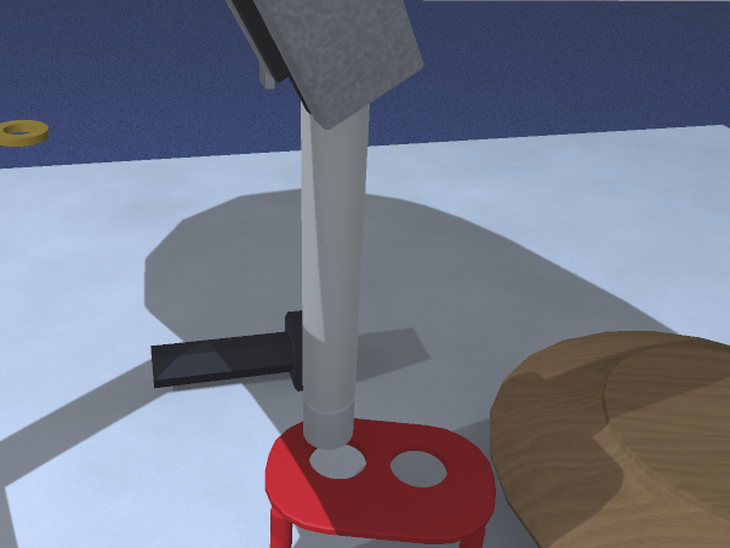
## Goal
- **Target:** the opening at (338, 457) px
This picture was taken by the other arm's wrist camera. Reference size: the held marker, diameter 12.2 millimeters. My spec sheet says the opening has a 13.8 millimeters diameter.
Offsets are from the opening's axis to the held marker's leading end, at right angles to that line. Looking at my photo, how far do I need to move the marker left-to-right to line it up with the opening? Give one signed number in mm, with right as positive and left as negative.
+3 mm
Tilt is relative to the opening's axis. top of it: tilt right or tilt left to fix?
right
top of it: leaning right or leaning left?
left
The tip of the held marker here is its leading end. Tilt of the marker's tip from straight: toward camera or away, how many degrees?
Away, 6°
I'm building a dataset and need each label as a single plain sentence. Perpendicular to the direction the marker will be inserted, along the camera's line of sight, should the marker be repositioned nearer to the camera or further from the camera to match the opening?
It should be repositioned nearer to the camera.
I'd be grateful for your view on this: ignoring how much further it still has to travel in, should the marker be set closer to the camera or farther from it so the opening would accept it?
closer
